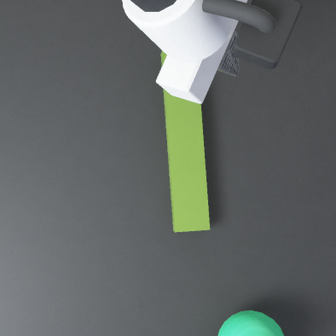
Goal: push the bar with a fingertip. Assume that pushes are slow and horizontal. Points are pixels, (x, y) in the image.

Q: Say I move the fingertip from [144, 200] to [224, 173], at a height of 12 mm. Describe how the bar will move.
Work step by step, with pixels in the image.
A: In the image, it goes mostly right.
The center of mass is at [184, 140].
The push's line passes below the center of mass.
Pushing right, below the center of mass, turns it counterclockwise.
Answer: It slides, and turns counterclockwise by about 30° (seen from above).
